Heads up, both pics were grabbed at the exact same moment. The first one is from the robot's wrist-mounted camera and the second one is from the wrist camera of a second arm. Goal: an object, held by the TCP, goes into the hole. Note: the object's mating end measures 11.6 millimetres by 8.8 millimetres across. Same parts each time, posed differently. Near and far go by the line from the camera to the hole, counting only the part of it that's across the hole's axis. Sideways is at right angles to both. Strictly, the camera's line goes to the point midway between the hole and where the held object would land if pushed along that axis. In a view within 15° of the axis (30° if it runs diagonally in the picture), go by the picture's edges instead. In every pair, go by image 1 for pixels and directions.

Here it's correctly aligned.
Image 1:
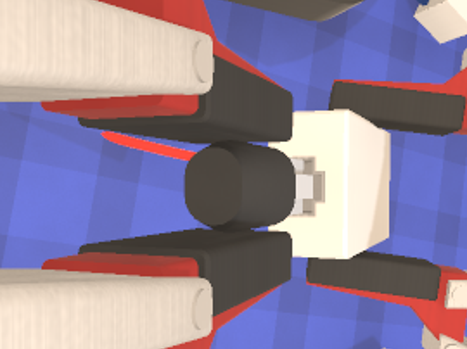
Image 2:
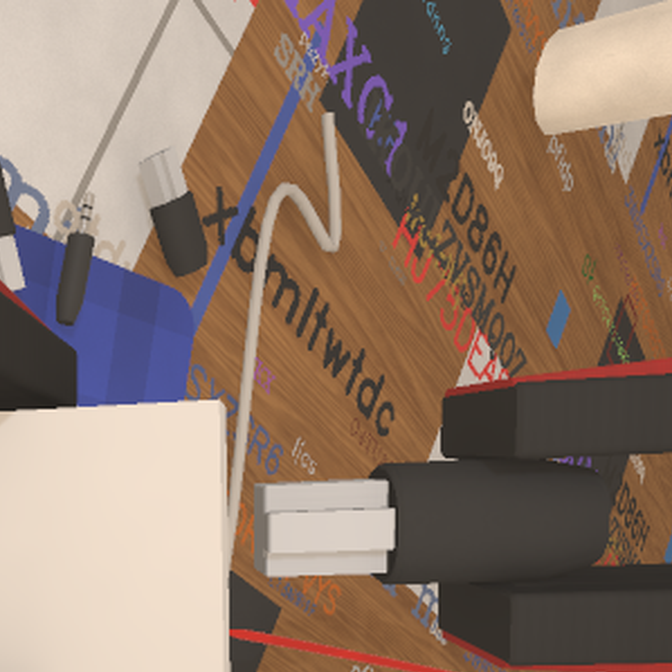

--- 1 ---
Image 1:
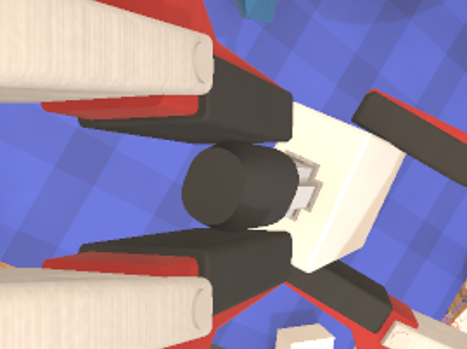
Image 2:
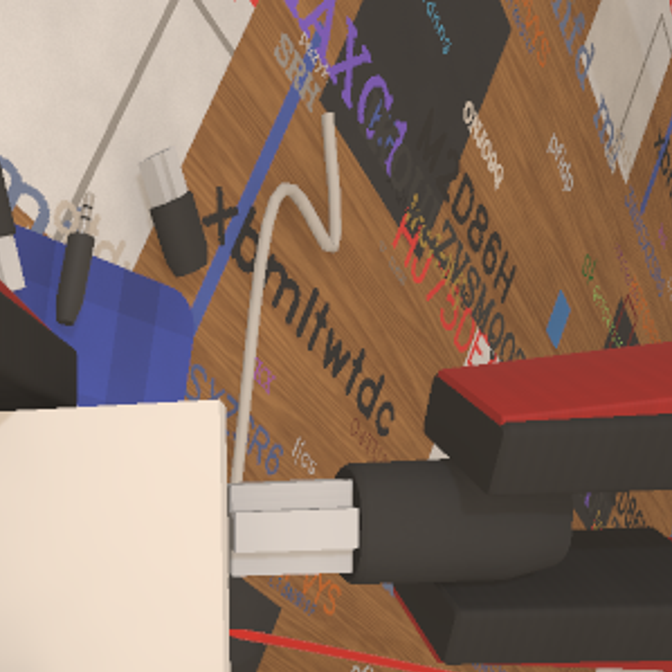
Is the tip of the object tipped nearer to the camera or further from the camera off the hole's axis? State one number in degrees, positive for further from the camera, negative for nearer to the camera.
0
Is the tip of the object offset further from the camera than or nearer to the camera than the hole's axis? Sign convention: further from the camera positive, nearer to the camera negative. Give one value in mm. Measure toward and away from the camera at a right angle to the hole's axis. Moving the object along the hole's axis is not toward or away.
-0.1
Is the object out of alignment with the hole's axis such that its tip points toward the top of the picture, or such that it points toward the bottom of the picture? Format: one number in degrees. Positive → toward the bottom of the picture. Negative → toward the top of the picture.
0
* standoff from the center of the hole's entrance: 1.6 mm

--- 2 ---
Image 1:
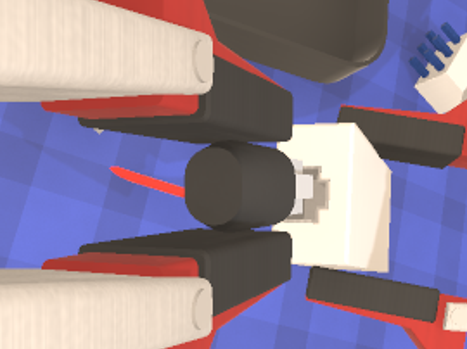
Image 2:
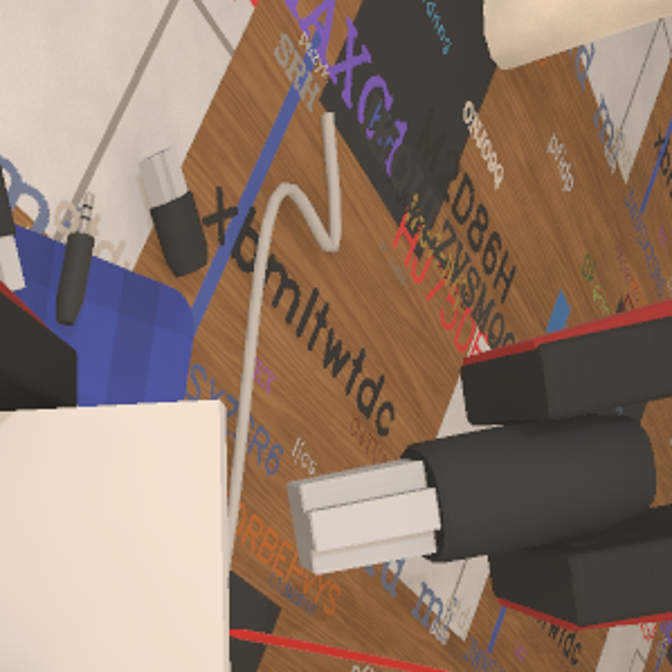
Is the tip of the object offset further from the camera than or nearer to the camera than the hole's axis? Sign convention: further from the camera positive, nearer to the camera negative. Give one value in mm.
-0.2
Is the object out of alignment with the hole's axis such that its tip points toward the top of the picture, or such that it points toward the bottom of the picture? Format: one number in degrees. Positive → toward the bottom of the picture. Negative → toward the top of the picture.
-8
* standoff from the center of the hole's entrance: 11.0 mm

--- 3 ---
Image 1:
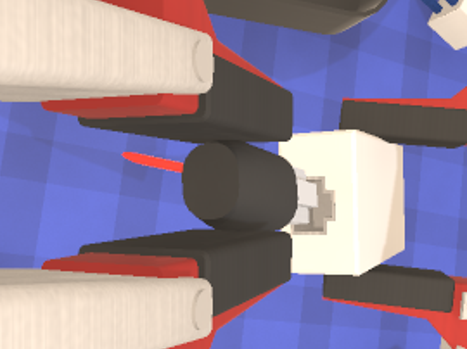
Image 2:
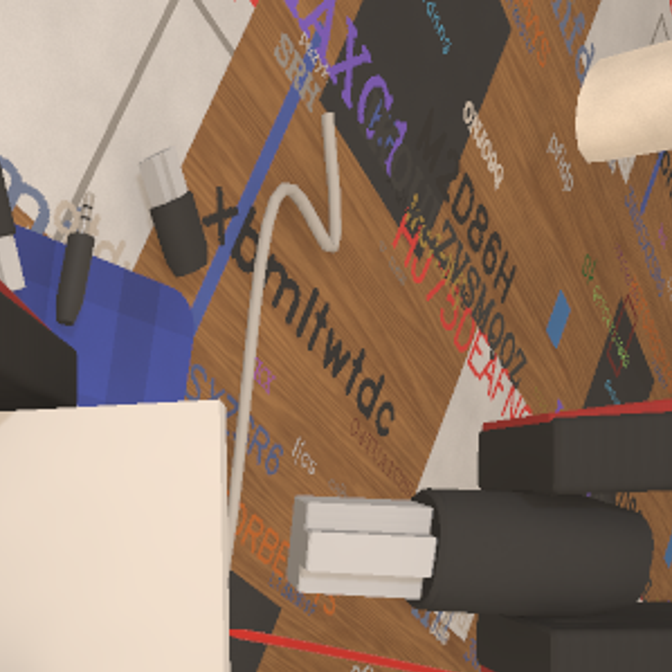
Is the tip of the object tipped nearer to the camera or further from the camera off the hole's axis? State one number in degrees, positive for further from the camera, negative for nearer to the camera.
1
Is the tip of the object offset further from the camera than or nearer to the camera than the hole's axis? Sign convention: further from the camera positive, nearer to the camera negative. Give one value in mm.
-0.3
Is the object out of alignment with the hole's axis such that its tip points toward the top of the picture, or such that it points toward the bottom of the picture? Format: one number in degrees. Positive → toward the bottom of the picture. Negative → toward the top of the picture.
5
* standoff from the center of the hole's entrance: 10.6 mm
